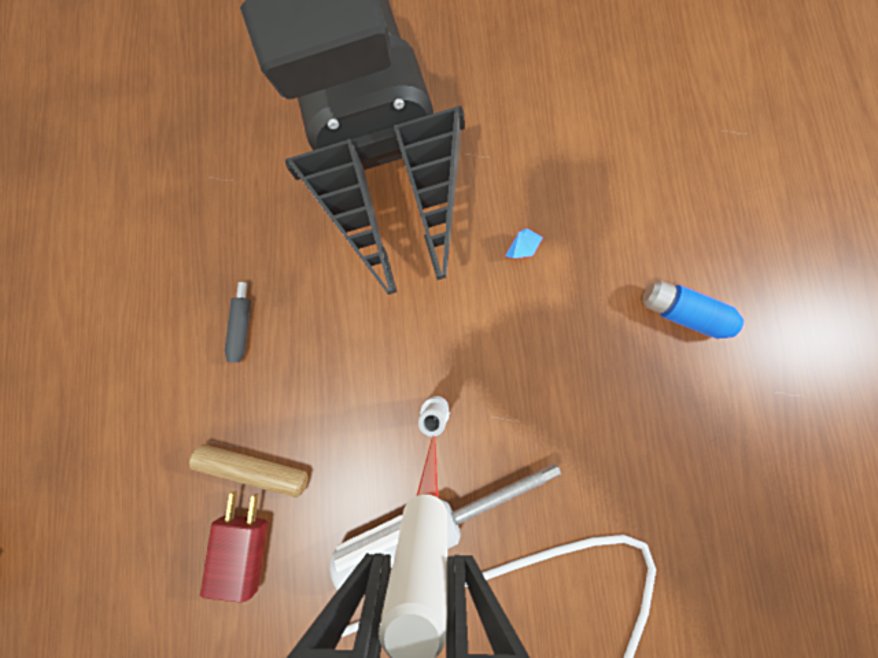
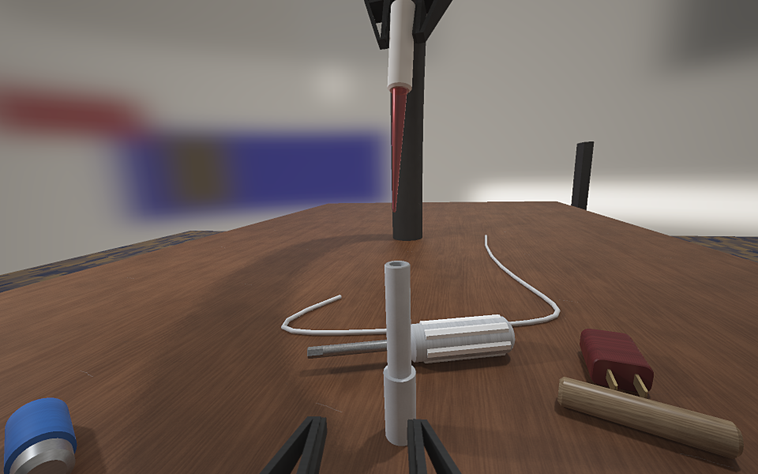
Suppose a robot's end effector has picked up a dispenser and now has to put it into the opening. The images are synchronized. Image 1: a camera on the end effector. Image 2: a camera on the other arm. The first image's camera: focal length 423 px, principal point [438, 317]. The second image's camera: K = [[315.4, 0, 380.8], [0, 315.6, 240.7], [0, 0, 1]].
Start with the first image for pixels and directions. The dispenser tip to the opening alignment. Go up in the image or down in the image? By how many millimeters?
up, 2.6 mm

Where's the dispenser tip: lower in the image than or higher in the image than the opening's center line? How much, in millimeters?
lower, 2.6 mm

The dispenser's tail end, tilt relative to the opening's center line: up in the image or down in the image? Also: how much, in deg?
down, 12 degrees

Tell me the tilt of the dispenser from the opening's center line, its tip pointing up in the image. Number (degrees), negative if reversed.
12

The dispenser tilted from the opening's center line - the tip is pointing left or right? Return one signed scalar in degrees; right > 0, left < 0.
1

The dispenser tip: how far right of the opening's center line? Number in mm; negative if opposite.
1.5
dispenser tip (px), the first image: [433, 437]
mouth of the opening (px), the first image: [431, 423]
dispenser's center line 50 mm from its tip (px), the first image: [425, 511]
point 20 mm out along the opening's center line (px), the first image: [429, 428]
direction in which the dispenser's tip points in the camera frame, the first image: [0.03, -0.07, 1.00]
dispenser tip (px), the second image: [394, 211]
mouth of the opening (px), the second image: [397, 263]
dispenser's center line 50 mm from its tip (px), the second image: [399, 93]
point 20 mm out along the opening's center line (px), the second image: [396, 217]
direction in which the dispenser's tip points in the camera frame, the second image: [-0.04, 1.00, 0.01]
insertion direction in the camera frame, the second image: [0.03, 0.98, 0.21]
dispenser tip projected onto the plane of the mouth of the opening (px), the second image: [395, 262]
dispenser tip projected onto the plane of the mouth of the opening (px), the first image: [435, 429]

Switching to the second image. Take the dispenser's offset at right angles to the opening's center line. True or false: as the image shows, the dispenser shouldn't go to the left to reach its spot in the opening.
True

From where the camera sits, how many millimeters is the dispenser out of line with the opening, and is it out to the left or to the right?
0.8 mm, to the left
